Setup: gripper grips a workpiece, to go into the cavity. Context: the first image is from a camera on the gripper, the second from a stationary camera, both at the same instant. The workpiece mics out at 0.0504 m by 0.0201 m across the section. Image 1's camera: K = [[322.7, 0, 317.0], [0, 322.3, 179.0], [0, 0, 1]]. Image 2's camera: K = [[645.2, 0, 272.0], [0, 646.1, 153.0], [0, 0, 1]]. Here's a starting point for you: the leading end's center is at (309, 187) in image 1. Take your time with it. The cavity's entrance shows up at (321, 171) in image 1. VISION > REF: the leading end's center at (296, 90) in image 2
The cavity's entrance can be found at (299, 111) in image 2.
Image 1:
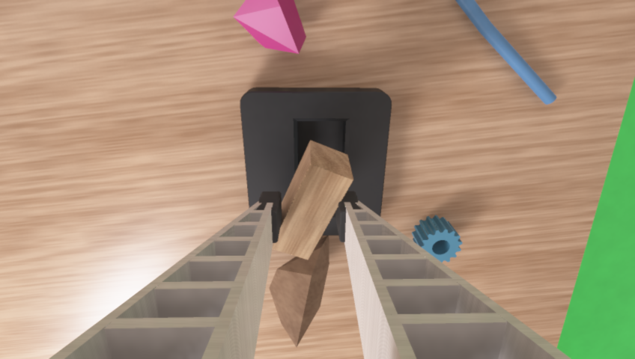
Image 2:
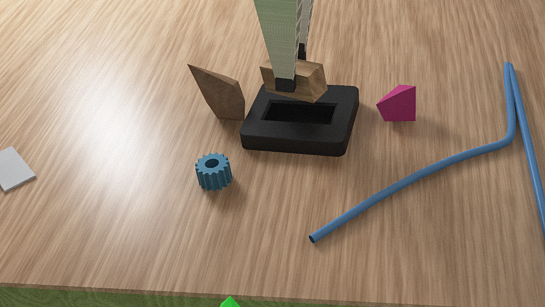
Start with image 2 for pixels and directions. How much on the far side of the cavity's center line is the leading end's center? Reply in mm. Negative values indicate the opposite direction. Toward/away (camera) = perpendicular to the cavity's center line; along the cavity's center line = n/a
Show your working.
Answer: Image 2: leading end at (296, 90), cavity at (299, 111)
Image 1: leading end at (309, 187), cavity at (321, 171)
Let g be the gap along the axis, d the offset away from image 2's camera, and s the offset to the right in image 2
s ≈ -0.6 mm
In image 2 it looks 17.4 mm out along the axis: 0.81 g + 0.58 d = 17.4
In image 1 it looks -7.1 mm across the axis (right is positive): -0.98 d - 0.2 s = -7.1
Solving: g = 16.2 mm, d = 7.4 mm
=> +7.4

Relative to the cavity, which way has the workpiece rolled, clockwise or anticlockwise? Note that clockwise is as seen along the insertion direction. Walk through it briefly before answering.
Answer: Across its leading end, its midline runs from (273, 85) to (320, 96)
Matched to the cavity, that would run from (267, 91) to (325, 89)
So it's rolled about 23° clockwise
=> clockwise

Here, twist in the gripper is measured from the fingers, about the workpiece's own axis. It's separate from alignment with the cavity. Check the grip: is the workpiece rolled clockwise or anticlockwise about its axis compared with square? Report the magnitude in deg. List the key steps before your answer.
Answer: Across its leading end, its midline runs from (273, 85) to (320, 96)
Square in the fingers, that would run from (267, 91) to (325, 89)
So it's rolled about 23° clockwise
=> clockwise, 23°

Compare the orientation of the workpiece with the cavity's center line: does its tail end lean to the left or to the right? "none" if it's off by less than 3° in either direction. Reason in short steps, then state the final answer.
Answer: Leading end at (296, 90)
10 mm back along its center line: (294, 80)
If it were straight, that would be at (295, 80)
The difference has a component of 1.2 px to the left
At about 1.22 px/mm, that's 1.2 / 1.22 = 1.0 mm
Its tail end leans asin(1.0 / 10) = 6° that way, so its leading end points to the right
=> left
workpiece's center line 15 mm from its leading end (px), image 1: (309, 204)
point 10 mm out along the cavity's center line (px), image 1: (321, 178)
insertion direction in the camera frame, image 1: [-0.03, -0.41, 0.91]
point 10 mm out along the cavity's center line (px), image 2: (298, 101)
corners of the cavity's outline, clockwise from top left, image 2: (271, 100), (335, 104), (329, 123), (263, 118)
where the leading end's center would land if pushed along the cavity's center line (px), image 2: (298, 106)
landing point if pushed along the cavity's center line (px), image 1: (309, 175)
